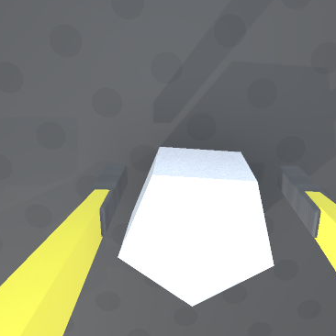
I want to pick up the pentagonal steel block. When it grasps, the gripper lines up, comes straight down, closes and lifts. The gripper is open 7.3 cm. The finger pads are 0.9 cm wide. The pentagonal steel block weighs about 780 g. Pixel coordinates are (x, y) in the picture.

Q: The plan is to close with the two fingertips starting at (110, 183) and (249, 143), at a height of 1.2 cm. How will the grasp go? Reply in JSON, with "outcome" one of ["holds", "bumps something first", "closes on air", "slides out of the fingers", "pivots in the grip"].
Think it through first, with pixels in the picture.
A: Way in: clear.
The fingers overlap it by 1.6 cm from their tips.
They meet a corner or a slope.
That's too steep for friction to hold.
Answer: {"outcome": "slides out of the fingers"}
